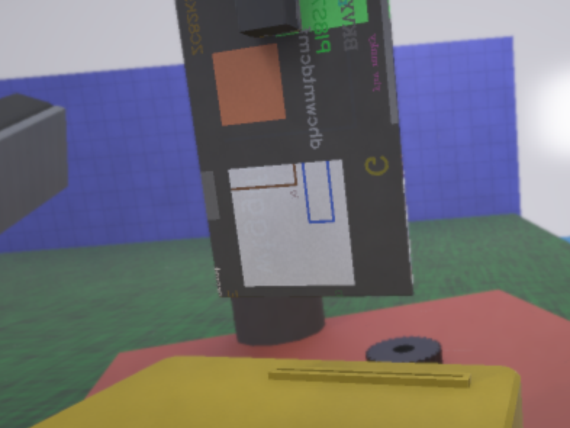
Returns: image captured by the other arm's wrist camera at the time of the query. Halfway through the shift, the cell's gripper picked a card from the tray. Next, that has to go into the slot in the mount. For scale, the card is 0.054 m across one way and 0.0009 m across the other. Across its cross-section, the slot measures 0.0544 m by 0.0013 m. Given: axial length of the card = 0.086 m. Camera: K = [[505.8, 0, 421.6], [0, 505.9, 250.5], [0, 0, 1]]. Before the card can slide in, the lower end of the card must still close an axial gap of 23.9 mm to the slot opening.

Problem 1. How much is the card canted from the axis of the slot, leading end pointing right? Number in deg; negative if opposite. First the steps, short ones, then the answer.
Leading end at [311, 296]
50 mm back along its center line: [287, 91]
If it were straight, that would be at [287, 91]
The difference has a component of 0.0 px right
At about 4.34 px/mm, that's 0.0 / 4.34 = 0.0 mm
Its top leans asin(0.0 / 50) = 0° that way
Answer: 0
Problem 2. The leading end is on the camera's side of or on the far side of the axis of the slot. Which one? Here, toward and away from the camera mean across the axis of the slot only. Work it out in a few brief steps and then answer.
Leading end at [311, 296], slot at [364, 372]
Gap along the axis ≈ 23.9 mm
Pushed straight in, it lands at [321, 385]
Its miss has a component of 5.9 px towards the camera
Scale that way ≈ 1.48 px/mm
Offset = 5.9 / 1.48 = 4.0 mm
Answer: Camera's side
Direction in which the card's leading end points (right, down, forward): [0.08, 0.98, 0.17]
